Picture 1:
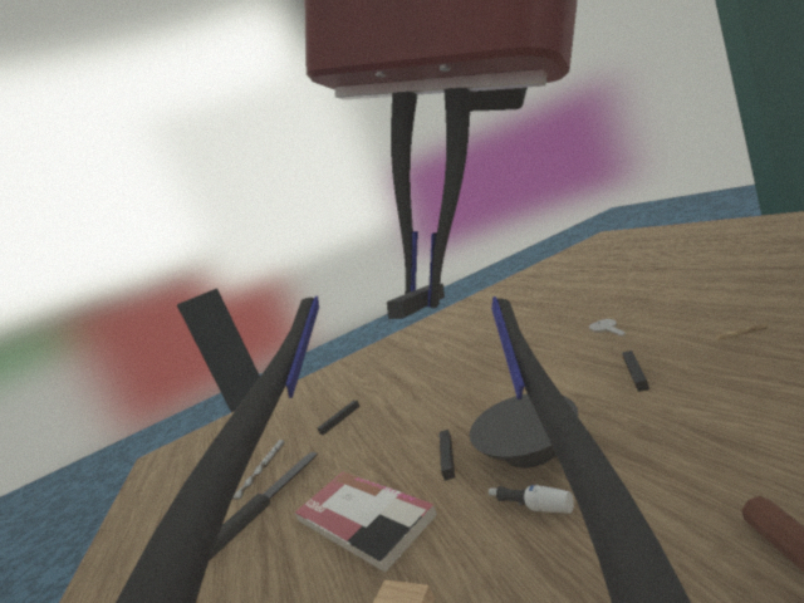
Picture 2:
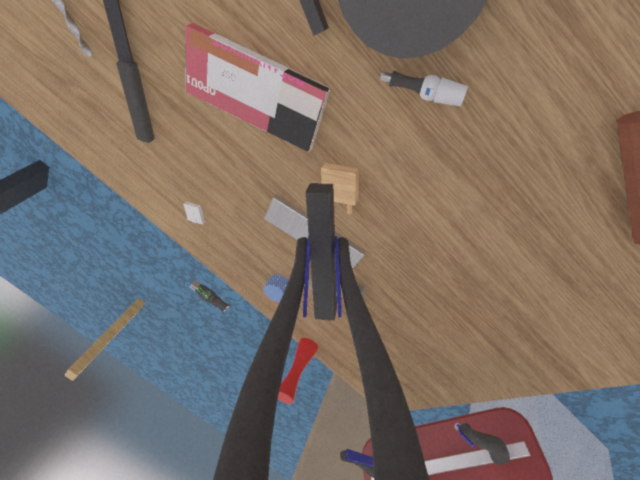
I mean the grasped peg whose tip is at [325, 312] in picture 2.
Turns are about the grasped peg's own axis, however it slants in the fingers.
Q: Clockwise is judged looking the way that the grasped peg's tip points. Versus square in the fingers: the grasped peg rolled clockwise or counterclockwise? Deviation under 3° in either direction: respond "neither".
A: Clockwise
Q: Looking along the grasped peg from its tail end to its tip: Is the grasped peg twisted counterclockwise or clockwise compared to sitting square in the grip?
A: Clockwise
